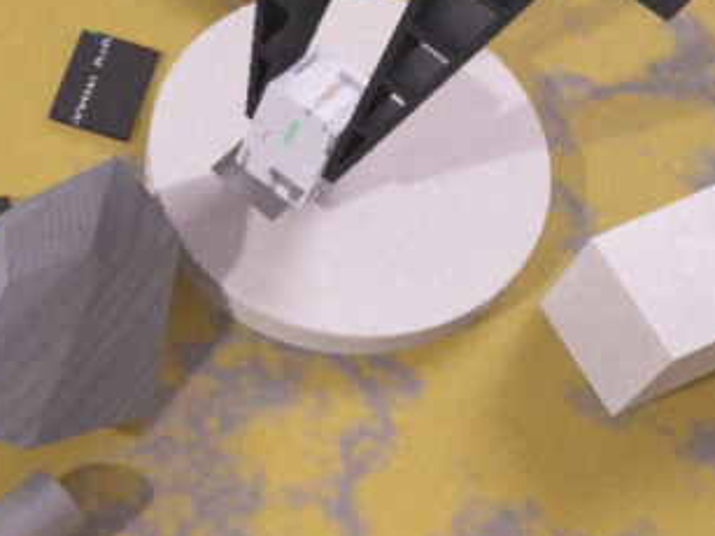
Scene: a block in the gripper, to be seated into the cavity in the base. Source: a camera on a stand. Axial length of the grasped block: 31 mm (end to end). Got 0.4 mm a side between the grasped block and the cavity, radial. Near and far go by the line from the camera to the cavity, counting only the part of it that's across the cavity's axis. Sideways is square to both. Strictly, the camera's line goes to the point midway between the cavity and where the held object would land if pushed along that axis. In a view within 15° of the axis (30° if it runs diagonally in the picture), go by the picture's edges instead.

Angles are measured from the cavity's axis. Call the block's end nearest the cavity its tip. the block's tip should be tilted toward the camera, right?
no

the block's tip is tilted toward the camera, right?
yes

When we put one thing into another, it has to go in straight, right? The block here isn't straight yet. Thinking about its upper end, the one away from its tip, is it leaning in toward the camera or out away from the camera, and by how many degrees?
Out away from the camera, 11.2 degrees.

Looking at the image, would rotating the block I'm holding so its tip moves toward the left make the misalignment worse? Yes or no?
Yes

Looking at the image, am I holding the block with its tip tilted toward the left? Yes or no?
Yes

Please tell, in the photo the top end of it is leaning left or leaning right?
right

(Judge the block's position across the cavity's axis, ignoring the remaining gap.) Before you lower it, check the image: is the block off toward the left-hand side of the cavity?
No
